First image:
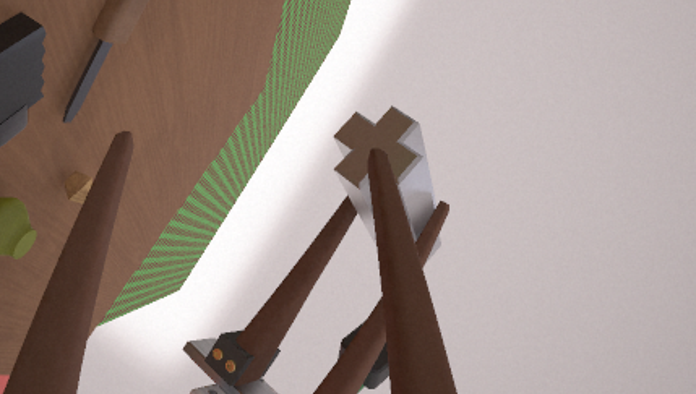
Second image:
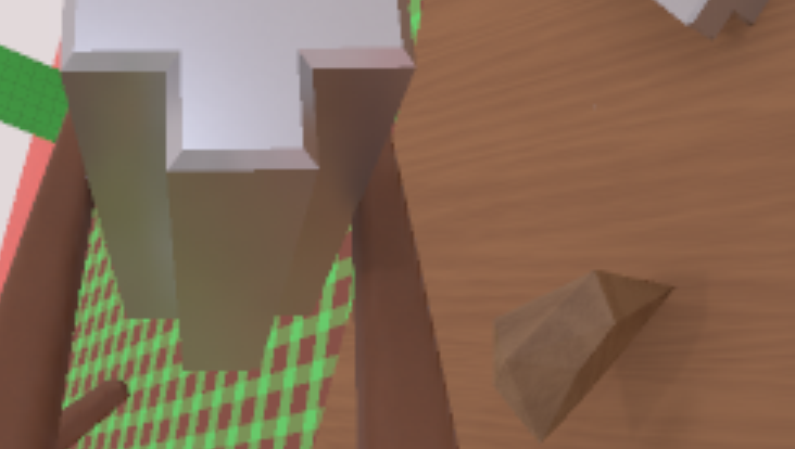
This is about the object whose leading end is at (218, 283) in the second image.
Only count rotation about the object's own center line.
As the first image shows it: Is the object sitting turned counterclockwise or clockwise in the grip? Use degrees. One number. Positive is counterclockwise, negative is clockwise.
-5

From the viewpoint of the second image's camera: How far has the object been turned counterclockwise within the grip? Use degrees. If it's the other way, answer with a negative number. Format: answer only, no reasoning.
5

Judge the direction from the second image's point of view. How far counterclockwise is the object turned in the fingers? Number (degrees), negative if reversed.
5
